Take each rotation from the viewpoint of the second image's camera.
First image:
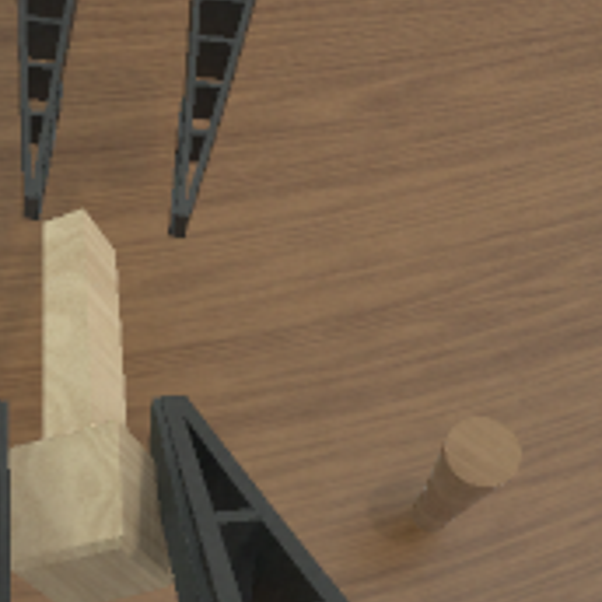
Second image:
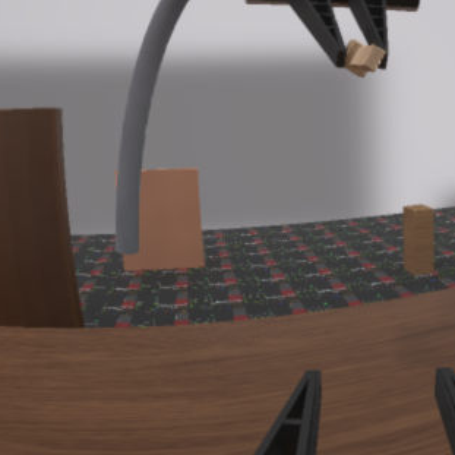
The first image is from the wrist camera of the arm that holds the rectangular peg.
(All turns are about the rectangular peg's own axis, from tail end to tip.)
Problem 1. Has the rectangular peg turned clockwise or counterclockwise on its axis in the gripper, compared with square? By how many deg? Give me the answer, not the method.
29° clockwise
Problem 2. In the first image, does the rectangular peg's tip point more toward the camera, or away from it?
Away
